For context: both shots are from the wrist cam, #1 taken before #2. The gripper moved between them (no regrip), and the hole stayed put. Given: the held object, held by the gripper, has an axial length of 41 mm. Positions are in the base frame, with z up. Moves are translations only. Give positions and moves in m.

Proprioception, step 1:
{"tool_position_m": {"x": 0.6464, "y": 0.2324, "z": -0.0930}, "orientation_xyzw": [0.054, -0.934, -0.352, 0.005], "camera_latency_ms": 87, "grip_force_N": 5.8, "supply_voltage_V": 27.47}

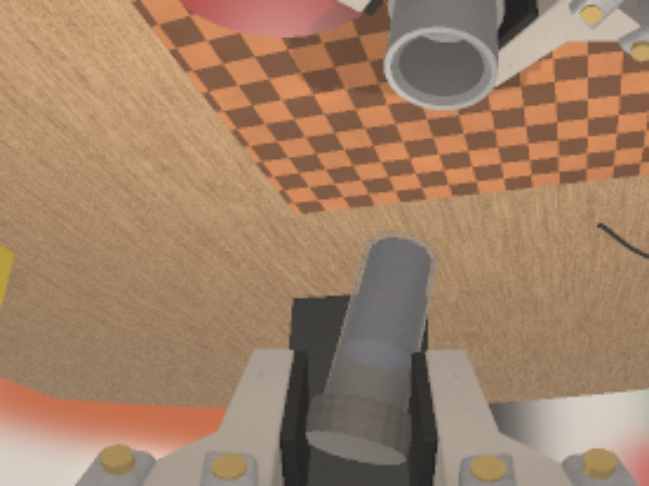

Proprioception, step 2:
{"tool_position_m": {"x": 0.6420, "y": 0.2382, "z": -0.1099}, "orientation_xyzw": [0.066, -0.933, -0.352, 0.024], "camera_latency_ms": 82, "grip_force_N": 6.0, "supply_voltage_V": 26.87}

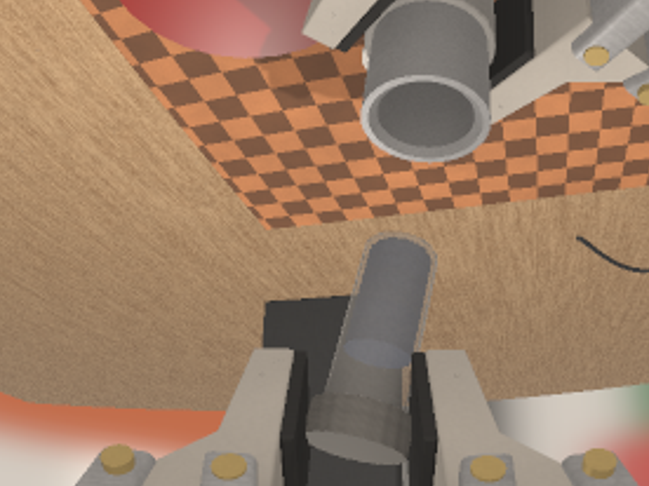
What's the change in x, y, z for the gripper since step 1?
{"x": -0.0044, "y": 0.0058, "z": -0.0169}
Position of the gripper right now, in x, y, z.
{"x": 0.6420, "y": 0.2382, "z": -0.1099}
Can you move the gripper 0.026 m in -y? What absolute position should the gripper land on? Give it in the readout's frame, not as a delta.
{"x": 0.6420, "y": 0.2122, "z": -0.1099}
